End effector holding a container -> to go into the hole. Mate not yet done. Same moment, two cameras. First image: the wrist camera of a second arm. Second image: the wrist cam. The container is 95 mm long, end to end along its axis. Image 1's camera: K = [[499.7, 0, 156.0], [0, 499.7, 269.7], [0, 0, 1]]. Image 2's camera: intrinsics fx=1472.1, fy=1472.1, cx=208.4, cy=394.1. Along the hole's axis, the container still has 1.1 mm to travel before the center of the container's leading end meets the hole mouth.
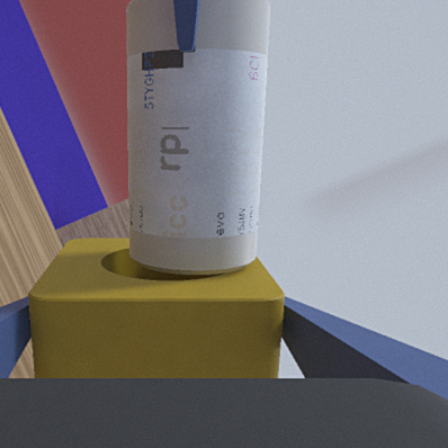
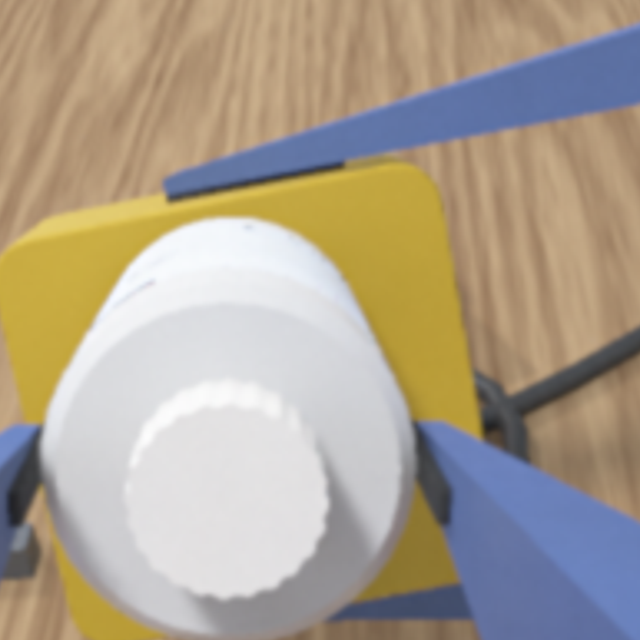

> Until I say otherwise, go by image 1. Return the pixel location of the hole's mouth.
(168, 260)

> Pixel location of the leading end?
(192, 258)

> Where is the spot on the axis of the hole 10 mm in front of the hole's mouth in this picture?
(168, 233)

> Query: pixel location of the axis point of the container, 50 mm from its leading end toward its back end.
(195, 111)

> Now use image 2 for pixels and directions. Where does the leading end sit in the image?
(232, 346)

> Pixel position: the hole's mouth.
(233, 393)

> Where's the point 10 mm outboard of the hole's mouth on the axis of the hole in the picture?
(233, 406)

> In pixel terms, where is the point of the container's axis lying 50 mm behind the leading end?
(230, 411)

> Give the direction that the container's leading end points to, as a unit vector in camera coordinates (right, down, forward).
[0.02, -0.21, 0.98]

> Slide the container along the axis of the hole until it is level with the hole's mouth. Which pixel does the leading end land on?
(232, 345)

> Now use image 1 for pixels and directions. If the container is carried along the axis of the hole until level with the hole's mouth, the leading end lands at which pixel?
(192, 261)

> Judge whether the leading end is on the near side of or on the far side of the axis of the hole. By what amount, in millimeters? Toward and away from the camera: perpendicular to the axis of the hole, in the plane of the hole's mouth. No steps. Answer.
Near side, 1 mm

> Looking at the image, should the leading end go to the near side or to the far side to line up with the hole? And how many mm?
Far side, 1 mm

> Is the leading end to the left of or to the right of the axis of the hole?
Right
